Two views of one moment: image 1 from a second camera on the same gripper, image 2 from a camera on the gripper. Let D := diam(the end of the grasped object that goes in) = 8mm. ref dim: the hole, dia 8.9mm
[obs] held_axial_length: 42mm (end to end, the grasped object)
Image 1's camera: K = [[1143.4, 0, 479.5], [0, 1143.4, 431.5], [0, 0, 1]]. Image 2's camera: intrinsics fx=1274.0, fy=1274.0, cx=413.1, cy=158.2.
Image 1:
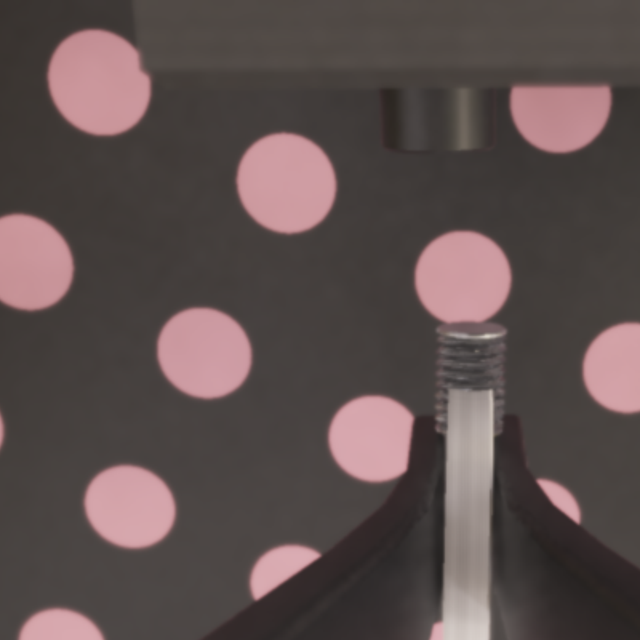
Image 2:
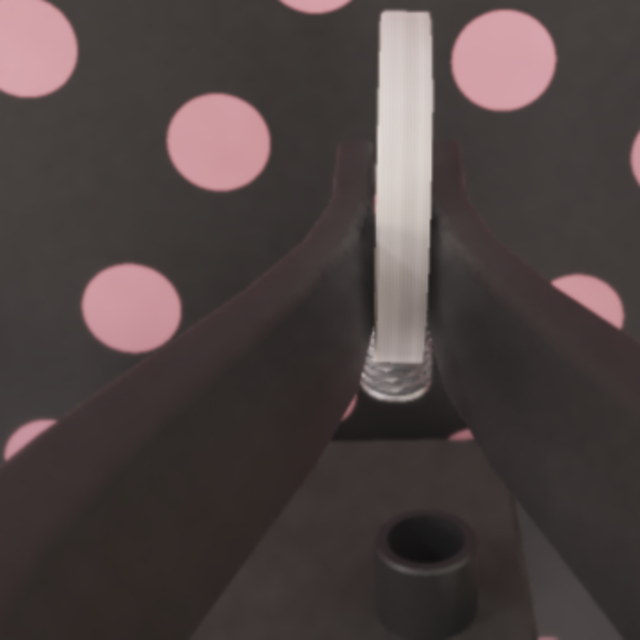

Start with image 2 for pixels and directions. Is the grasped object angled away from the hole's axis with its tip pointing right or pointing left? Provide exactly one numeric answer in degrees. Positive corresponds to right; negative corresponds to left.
-2
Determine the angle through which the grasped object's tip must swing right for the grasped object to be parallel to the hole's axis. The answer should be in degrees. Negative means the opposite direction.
2
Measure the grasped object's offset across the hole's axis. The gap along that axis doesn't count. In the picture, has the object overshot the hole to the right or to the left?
It has overshot to the left.
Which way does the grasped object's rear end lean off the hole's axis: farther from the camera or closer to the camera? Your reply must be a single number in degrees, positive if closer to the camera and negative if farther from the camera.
4
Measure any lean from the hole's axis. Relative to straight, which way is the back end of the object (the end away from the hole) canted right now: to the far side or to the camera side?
Camera side
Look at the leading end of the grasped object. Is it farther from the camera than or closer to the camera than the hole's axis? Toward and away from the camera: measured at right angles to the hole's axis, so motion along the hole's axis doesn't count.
farther
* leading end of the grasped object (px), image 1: (471, 327)
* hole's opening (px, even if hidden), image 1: (438, 148)
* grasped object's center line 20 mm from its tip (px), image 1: (467, 496)
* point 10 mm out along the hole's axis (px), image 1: (440, 243)
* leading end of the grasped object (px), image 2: (395, 382)
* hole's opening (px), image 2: (425, 538)
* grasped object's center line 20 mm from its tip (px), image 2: (400, 219)
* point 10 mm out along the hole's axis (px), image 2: (425, 463)
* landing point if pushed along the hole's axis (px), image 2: (397, 531)
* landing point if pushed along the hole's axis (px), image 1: (470, 146)
